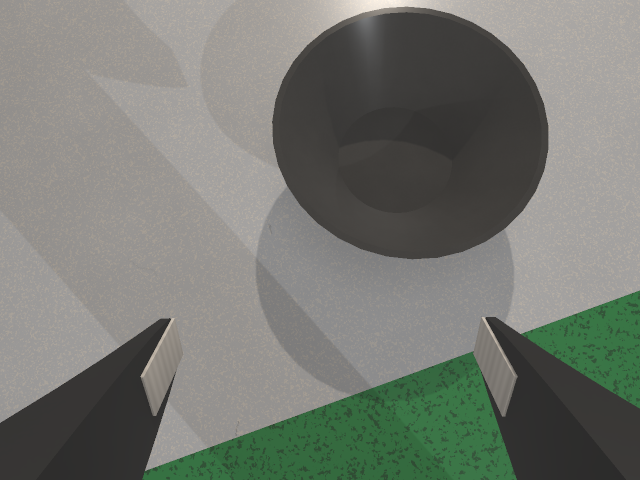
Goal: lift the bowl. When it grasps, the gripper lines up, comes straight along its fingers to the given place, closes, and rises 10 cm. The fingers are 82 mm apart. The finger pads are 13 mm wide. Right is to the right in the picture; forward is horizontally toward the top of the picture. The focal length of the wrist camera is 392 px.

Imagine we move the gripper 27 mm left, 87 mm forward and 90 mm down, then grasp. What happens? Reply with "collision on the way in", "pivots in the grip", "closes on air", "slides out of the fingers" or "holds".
pivots in the grip

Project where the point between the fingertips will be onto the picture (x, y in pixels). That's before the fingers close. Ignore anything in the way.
(277, 167)
